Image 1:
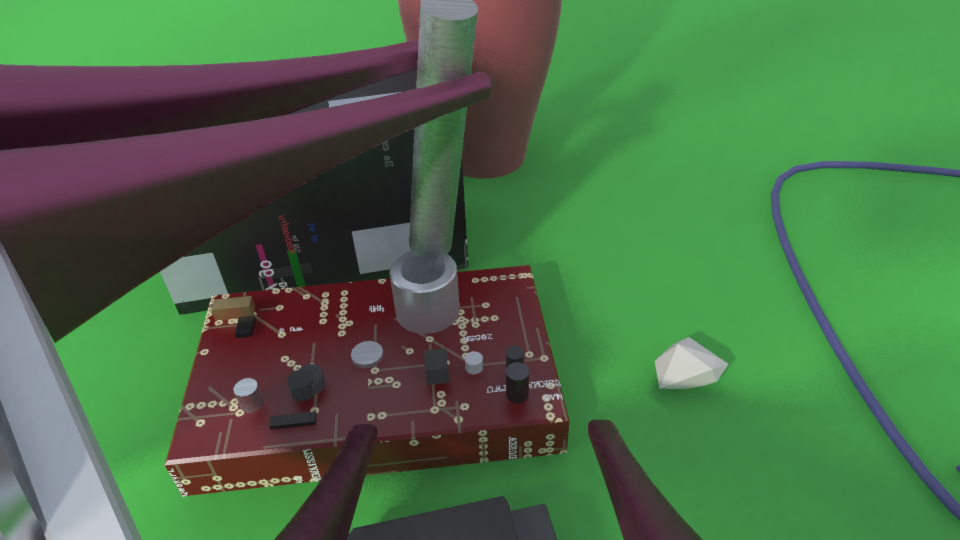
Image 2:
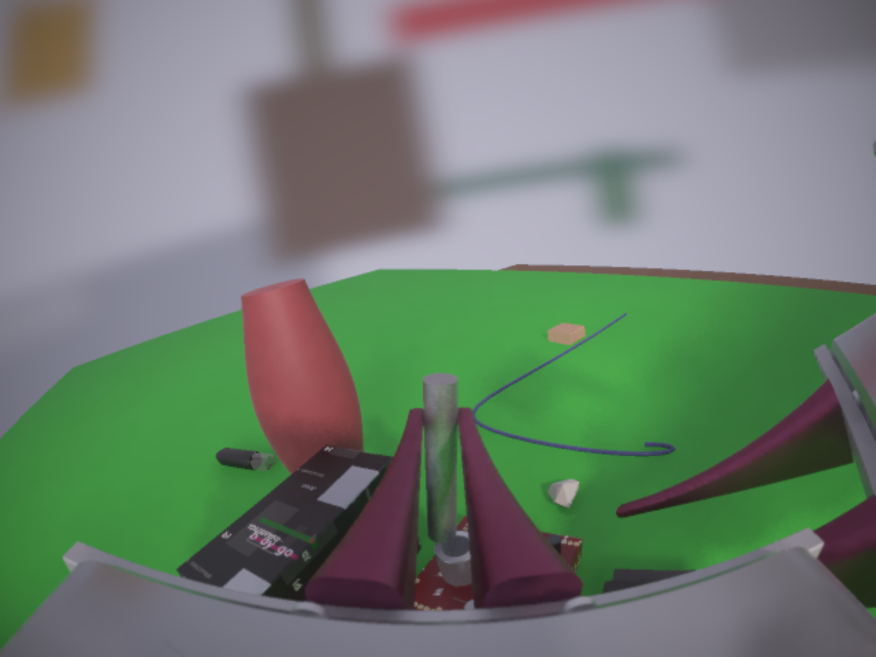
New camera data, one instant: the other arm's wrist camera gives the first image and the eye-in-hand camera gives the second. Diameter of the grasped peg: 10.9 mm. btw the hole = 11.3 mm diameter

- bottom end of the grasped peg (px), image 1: [430, 243]
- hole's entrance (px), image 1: [422, 268]
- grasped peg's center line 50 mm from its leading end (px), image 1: [444, 69]
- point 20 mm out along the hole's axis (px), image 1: [415, 203]
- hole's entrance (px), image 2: [456, 546]
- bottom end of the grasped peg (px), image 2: [442, 533]
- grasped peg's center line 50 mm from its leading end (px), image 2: [440, 418]
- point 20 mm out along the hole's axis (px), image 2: [446, 508]
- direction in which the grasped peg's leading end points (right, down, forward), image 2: [0.01, 0.98, 0.21]
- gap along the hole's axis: 2 mm
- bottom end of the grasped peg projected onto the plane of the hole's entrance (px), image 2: [443, 537]
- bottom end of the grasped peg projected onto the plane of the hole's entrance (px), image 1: [430, 249]
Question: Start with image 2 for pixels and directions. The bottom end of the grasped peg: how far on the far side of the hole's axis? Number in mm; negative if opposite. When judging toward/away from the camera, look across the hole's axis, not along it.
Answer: 7
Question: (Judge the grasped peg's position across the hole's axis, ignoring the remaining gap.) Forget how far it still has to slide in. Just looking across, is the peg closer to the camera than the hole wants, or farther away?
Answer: farther away
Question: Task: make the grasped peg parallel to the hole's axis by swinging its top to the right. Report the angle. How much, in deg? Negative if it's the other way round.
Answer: -10
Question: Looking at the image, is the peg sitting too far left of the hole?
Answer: Yes
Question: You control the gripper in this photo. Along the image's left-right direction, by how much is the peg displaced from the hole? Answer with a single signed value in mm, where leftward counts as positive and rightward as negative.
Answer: +4 mm
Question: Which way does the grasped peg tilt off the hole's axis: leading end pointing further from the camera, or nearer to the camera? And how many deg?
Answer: nearer, 1°
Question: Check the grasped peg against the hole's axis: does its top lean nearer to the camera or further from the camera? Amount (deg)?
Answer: further, 1°
